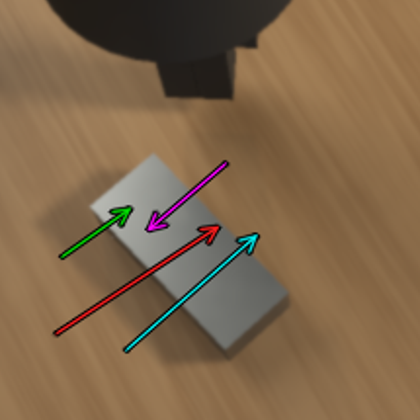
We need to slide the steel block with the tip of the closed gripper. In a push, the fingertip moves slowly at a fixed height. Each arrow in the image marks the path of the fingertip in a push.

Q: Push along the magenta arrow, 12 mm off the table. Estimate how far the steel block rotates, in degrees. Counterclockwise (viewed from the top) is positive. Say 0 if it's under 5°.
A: 43
